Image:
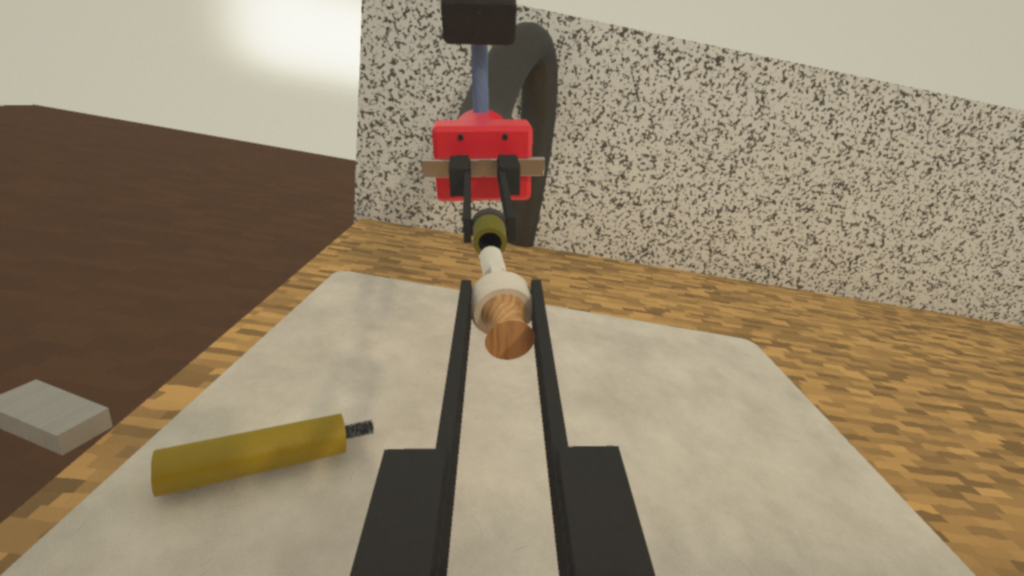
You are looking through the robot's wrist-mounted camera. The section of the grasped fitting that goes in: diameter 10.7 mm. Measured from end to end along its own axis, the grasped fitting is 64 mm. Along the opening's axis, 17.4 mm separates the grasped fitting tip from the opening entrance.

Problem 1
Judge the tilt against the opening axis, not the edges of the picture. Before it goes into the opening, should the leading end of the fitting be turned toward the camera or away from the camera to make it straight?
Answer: away
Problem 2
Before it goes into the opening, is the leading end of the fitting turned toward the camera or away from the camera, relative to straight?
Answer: toward
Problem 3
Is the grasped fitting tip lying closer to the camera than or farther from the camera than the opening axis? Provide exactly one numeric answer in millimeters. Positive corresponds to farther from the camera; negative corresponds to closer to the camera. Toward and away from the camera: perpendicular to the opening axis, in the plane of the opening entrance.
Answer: -1.5
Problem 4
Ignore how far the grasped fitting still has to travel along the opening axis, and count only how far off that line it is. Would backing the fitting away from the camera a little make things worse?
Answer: No
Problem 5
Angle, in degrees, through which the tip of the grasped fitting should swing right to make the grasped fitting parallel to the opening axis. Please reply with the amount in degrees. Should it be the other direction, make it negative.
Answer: +5.0
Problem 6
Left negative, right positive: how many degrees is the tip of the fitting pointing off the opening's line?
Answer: -5.0°
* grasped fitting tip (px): (490, 255)
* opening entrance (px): (490, 243)
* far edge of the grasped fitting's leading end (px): (490, 264)
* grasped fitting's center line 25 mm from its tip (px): (496, 283)
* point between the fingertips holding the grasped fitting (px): (501, 295)
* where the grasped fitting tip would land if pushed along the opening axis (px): (489, 240)
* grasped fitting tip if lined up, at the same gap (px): (490, 258)
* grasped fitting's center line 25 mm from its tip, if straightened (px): (491, 282)
